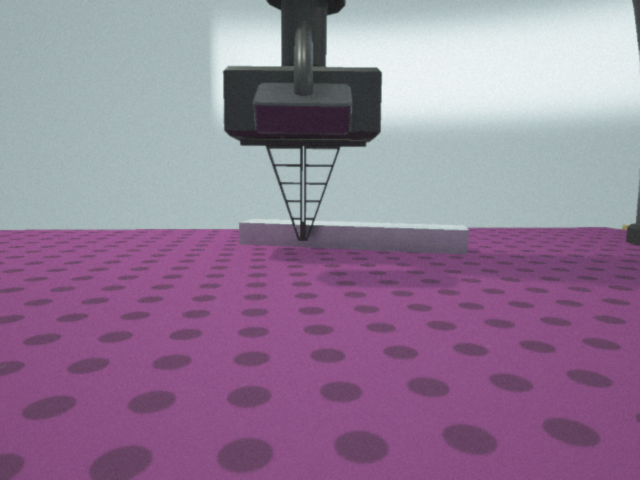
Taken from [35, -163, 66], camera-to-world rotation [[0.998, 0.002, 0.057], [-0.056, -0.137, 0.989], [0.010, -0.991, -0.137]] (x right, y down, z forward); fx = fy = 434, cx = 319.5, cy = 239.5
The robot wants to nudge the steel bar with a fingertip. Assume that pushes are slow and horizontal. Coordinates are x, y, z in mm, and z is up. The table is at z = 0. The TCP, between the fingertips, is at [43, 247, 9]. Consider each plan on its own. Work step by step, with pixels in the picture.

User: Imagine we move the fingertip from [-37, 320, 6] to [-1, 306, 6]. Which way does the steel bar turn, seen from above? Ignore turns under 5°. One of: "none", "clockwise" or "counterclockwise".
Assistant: Center of mass: [350, 235]
Path: [230, 234] to [262, 235]
The line of the push goes through the center of mass.
That leaves almost no lever to turn it.
Answer: none

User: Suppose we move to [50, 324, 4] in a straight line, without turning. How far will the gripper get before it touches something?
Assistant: Path of the gripper's tip: [302, 240] to [308, 235]
Height above the table: 9 mm to 4 mm
After 12 mm, a finger hits the steel bar at [313, 224].
Answer: About 12 mm
